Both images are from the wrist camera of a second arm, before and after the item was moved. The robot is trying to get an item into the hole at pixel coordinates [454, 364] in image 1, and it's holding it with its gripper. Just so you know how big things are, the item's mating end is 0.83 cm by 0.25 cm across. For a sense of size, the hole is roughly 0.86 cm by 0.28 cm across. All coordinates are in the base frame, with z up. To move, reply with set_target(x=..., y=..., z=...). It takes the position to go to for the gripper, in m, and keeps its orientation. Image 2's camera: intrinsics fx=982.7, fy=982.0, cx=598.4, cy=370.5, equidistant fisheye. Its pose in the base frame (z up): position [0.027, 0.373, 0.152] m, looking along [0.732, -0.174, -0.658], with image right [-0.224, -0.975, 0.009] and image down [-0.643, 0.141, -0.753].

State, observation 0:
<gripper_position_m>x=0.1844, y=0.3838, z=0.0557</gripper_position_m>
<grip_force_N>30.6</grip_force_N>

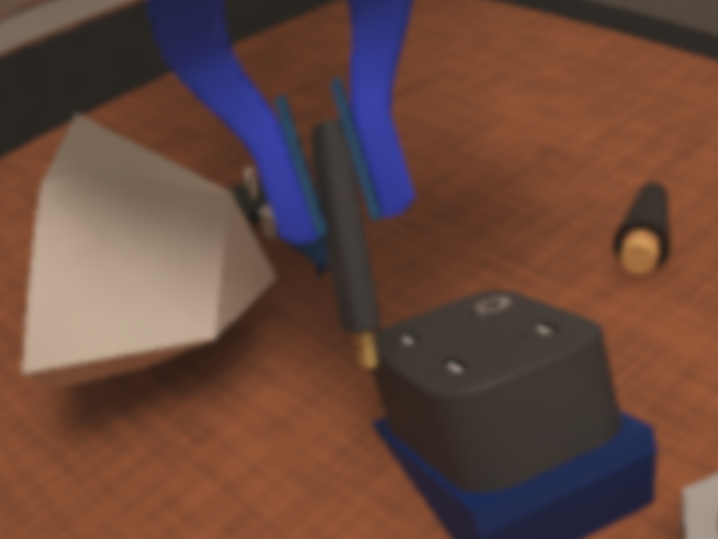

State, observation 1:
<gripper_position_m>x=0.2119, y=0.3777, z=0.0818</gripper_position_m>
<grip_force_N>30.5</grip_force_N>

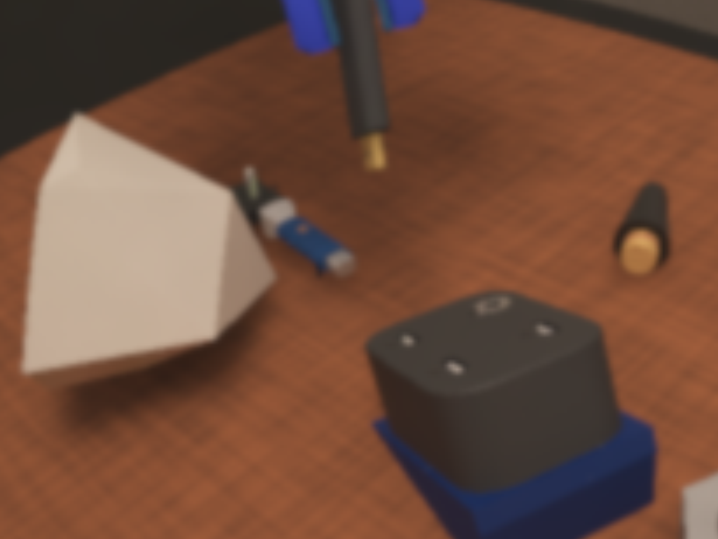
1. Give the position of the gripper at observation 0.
x=0.1844, y=0.3838, z=0.0557
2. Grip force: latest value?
30.5 N
